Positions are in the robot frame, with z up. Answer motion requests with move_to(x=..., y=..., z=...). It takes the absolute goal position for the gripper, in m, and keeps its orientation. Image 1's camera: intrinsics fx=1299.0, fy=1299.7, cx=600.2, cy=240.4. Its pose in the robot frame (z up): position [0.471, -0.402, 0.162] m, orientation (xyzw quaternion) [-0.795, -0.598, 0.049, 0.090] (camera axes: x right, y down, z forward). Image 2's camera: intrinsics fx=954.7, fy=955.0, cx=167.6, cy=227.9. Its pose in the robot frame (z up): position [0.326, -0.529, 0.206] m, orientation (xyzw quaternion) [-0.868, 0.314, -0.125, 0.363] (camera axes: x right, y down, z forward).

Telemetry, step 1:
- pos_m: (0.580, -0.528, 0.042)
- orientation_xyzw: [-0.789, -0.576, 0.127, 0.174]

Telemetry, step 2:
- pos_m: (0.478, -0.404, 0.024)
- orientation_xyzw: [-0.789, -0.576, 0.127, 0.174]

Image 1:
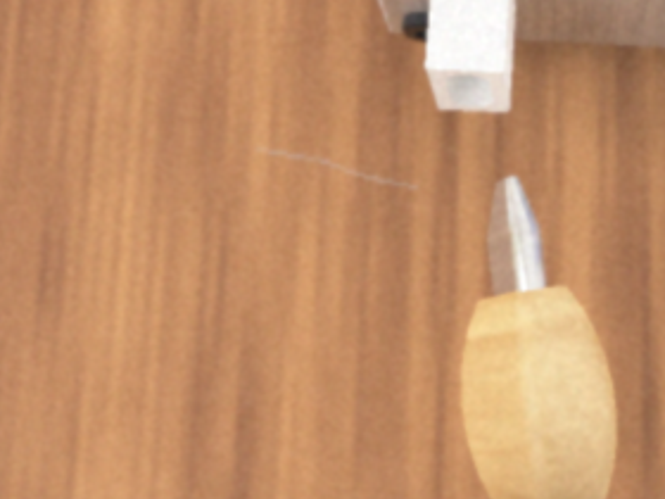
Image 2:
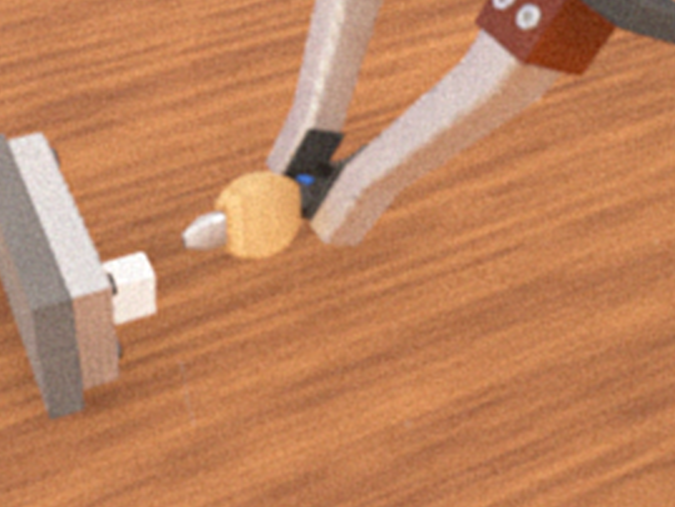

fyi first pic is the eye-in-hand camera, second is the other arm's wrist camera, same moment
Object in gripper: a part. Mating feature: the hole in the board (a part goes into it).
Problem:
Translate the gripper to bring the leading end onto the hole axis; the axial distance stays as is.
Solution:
move_to(x=0.476, y=-0.409, z=0.018)
